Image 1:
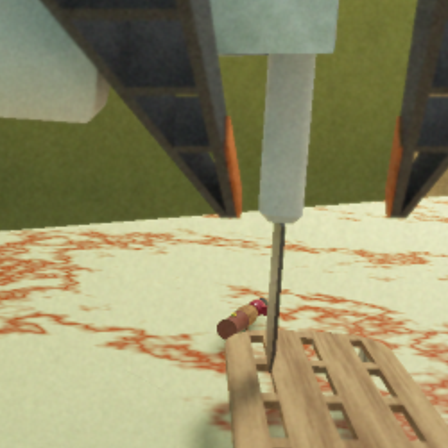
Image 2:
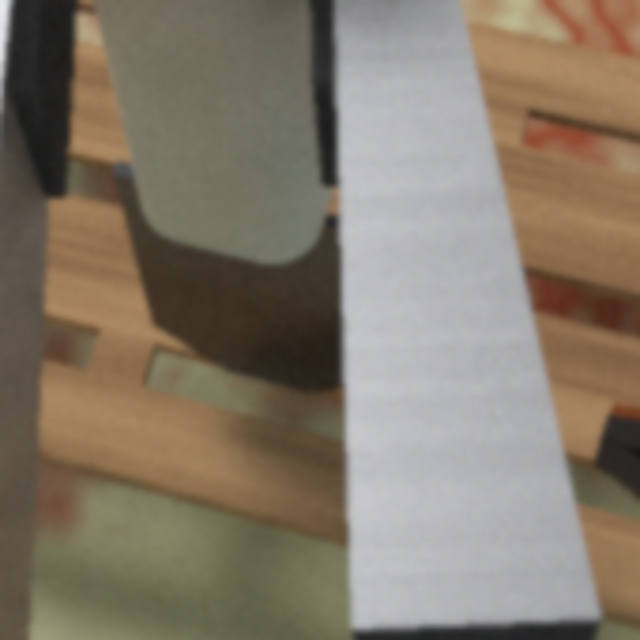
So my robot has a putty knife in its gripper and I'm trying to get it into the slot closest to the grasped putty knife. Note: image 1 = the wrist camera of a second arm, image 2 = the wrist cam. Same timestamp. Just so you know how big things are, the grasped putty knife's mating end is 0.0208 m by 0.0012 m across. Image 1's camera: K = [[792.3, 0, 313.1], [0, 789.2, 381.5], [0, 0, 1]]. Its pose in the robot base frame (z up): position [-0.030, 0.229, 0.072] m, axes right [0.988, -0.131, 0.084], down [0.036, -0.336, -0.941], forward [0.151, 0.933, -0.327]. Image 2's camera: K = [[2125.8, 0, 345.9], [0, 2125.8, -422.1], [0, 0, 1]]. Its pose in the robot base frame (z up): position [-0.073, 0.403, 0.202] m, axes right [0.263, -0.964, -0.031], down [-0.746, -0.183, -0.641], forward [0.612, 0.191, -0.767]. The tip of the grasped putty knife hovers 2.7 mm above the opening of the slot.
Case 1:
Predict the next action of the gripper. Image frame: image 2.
It's lined up and straight, so push it straight in.

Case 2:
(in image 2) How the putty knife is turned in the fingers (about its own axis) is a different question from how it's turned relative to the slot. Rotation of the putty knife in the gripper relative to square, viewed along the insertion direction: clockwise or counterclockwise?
Clockwise

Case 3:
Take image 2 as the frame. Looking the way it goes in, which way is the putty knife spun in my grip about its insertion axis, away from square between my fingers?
Clockwise
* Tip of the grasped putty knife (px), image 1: (268, 368)
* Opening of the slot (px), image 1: (266, 377)
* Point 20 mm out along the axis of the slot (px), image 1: (270, 306)
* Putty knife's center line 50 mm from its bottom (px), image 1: (282, 181)
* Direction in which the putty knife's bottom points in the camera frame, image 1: [-0.09, 0.94, 0.33]
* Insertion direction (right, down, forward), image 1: [-0.08, 0.94, 0.33]
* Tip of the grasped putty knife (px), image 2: (269, 380)
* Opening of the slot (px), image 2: (268, 396)
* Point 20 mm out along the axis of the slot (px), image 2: (255, 316)
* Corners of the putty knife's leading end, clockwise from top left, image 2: (228, 365), (312, 388), (310, 394), (226, 371)
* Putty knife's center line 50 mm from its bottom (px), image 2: (231, 142)
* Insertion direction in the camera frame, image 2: [0.03, 0.64, 0.77]
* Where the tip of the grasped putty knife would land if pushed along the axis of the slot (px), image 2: (271, 390)
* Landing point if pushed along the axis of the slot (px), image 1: (268, 377)
